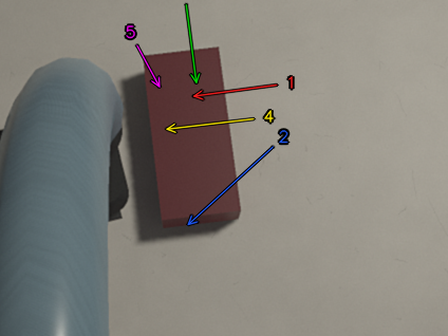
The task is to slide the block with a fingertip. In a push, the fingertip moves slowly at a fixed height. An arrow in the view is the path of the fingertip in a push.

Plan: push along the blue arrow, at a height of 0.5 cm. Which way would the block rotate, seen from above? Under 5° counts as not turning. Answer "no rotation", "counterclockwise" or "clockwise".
clockwise
